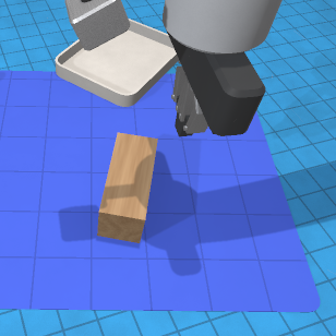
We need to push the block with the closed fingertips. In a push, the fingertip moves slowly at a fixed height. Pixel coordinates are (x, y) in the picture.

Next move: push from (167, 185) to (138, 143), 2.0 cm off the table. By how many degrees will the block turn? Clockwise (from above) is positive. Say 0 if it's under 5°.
-20
